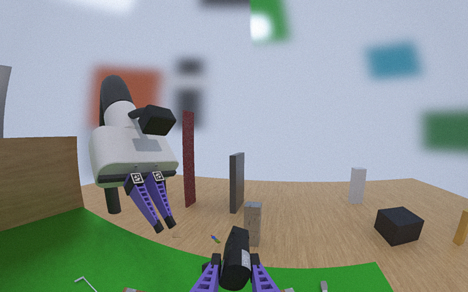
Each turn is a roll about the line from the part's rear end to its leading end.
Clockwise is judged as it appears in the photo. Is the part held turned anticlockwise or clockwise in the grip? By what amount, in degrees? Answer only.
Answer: clockwise, 20°
